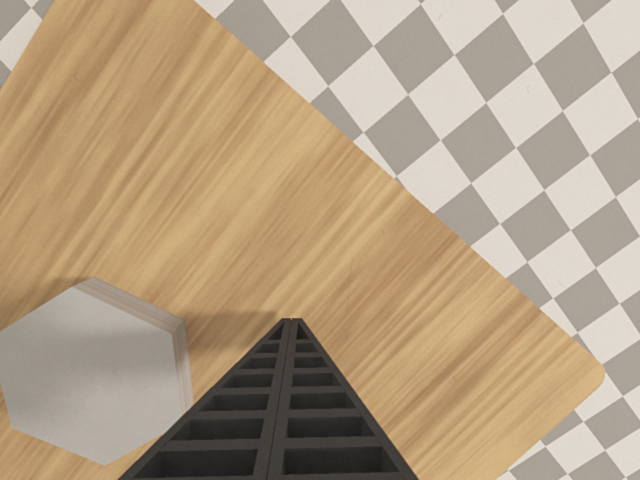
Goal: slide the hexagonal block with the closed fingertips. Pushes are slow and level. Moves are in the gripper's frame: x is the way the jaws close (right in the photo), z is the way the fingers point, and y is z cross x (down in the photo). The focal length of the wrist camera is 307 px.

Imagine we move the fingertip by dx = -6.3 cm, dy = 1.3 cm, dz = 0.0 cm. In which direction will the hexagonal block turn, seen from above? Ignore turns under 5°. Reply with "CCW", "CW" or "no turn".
no turn
